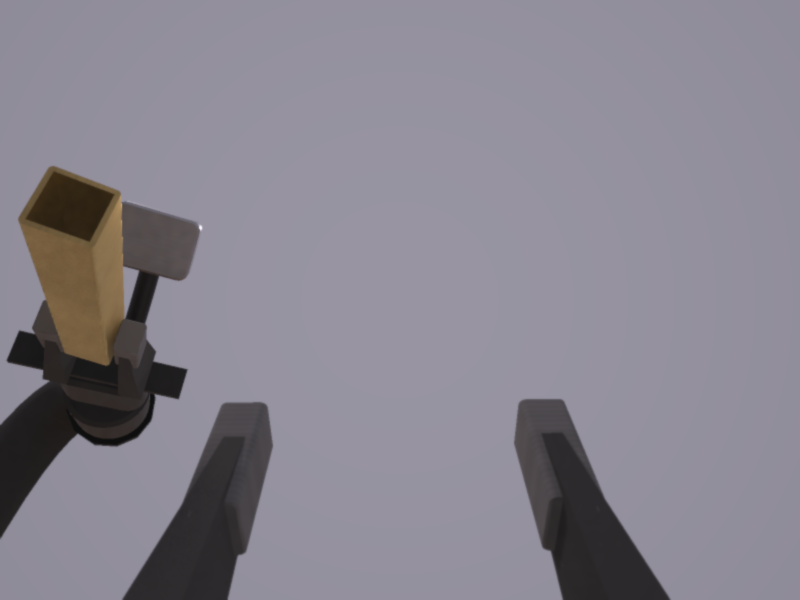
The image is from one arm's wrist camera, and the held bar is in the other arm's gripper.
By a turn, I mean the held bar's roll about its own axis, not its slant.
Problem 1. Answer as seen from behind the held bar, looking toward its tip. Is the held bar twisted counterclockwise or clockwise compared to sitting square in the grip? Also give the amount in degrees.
counterclockwise, 5°

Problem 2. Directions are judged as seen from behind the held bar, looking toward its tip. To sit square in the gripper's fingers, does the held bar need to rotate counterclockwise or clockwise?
clockwise

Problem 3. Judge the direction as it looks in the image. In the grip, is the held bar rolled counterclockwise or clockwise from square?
clockwise
